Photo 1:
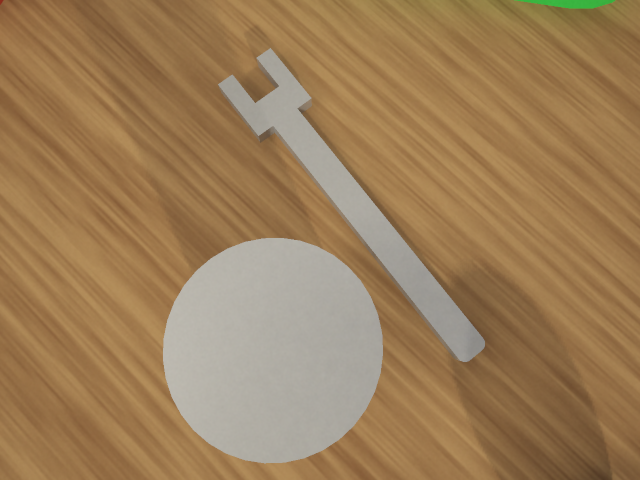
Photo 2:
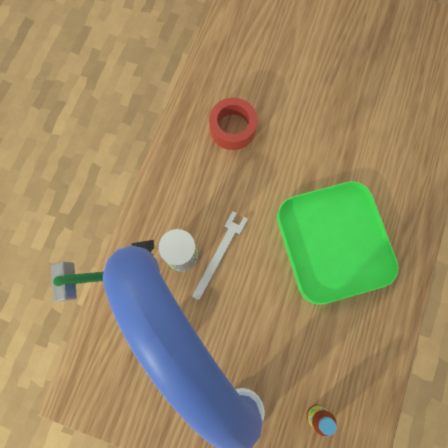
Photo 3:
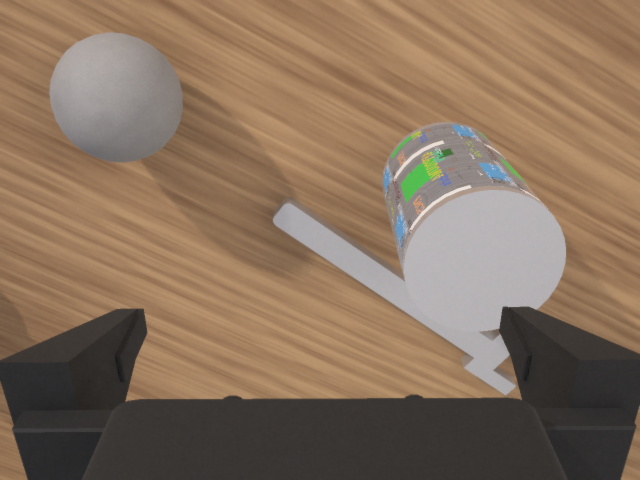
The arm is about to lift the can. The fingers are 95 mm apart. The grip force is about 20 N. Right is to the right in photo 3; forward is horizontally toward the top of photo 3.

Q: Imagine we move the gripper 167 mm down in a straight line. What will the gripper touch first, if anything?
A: The can
